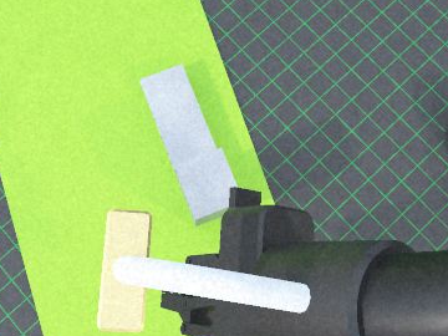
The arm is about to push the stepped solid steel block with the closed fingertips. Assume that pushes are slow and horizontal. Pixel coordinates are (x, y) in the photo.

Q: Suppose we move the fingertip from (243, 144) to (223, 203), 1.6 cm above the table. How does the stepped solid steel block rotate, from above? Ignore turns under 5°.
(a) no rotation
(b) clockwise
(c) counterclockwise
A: b
